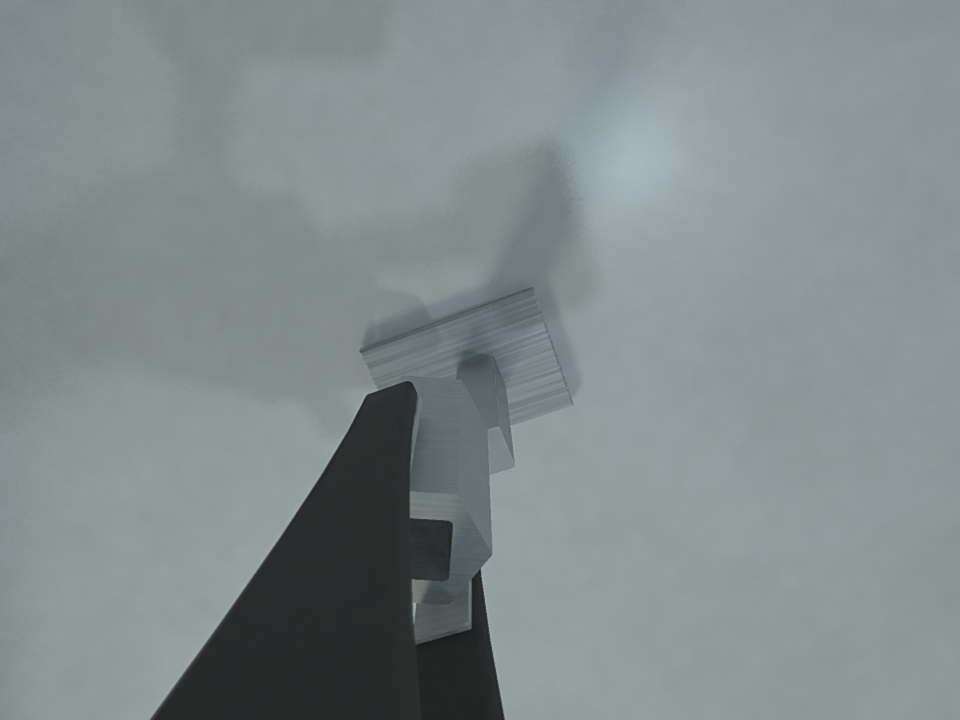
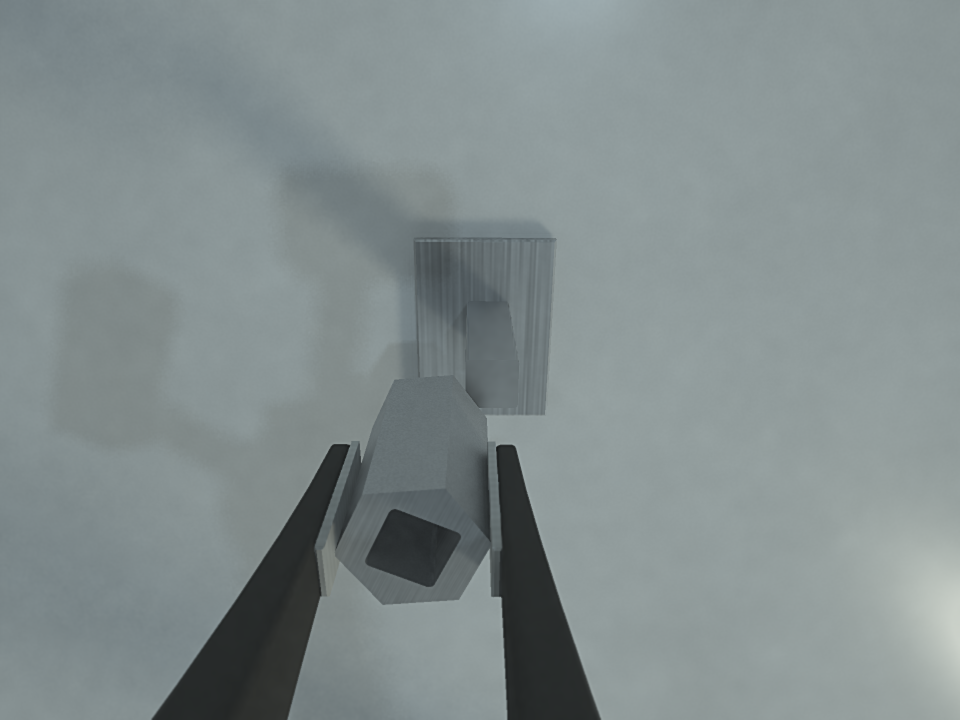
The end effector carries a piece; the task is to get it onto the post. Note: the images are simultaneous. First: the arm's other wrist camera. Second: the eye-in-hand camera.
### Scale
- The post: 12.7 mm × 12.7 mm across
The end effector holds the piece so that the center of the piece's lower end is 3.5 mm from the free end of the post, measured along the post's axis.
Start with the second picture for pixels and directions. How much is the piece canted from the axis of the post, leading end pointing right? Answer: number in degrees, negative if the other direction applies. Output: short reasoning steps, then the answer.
Leading end at (429, 421)
30 mm back along its center line: (419, 495)
If it were straight, that would be at (419, 495)
The difference has a component of 0.0 px right
At about 5.14 px/mm, that's 0.0 / 5.14 = 0.0 mm
Its tail end leans asin(0.0 / 30) = 0° that way
Answer: 0

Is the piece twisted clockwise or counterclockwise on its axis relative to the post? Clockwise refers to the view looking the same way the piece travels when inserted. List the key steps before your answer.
Across its leading end, its midline runs from (383, 403) to (474, 440)
Matched to the post, that would run from (379, 421) to (479, 422)
So it's rolled about 25° clockwise
Answer: Clockwise

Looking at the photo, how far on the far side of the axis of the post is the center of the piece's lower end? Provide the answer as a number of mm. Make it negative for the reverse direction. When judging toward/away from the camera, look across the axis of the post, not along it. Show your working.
The second picture: leading end at (429, 421), post at (491, 384)
The first picture: leading end at (429, 422), post at (483, 454)
Let g be the gap along the axis, d the offset away from the second picture's camera, and s the offset to the right in the second picture
s ≈ -14.5 mm
In the second picture it looks 8.0 mm out along the axis: 0.42 g + 0.9 d + 0.1 s = 8.0
In the first picture it looks -12.6 mm across the axis (right is positive): -0.96 d + 0.28 s = -12.6
Solving: g = 3.4 mm, d = 8.9 mm
Answer: 8.9
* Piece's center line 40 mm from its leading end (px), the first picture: (415, 528)
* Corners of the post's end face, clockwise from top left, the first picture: (451, 441), (499, 425), (515, 466), (469, 481)
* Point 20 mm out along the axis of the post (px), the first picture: (485, 501)
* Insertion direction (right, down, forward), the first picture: [0.00, -0.40, 0.92]
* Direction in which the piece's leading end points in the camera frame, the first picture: [0.00, -0.40, 0.92]
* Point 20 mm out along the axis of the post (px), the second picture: (494, 424)
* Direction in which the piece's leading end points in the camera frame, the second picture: [0.00, -0.40, 0.92]
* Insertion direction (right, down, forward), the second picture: [0.00, -0.40, 0.92]
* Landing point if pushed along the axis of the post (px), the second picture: (430, 415)
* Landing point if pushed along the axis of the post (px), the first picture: (430, 415)

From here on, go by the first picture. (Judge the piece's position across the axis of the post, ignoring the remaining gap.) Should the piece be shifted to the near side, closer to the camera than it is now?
No

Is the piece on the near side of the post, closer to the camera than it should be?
Yes
